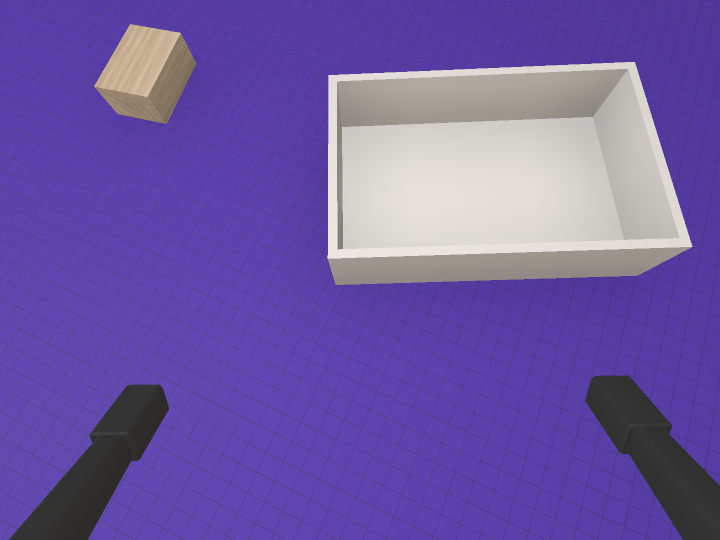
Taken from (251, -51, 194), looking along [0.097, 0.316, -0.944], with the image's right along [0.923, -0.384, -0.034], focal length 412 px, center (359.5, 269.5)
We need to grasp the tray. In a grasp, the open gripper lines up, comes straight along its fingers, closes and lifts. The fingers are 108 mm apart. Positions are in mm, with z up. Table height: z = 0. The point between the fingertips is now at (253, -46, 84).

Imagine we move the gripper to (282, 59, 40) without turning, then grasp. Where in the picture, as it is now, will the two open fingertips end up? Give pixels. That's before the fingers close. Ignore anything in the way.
(219, 148) and (462, 139)

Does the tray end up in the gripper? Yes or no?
No

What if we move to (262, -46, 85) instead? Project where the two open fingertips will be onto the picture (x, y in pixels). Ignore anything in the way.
(196, 383) and (618, 375)
